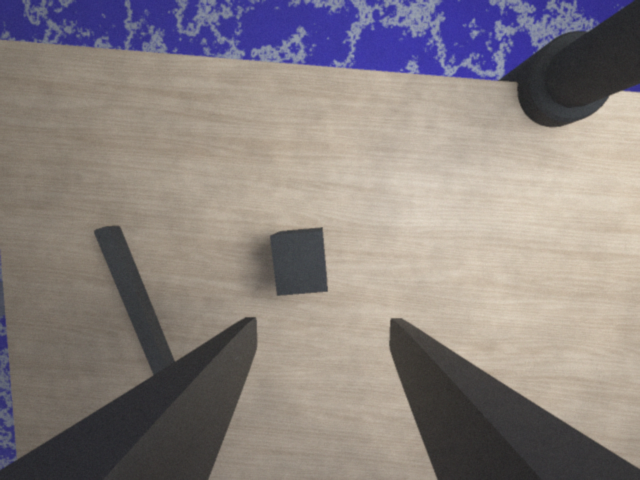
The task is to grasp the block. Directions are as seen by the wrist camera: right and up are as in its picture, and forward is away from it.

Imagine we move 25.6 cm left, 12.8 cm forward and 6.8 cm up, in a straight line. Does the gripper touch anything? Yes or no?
No
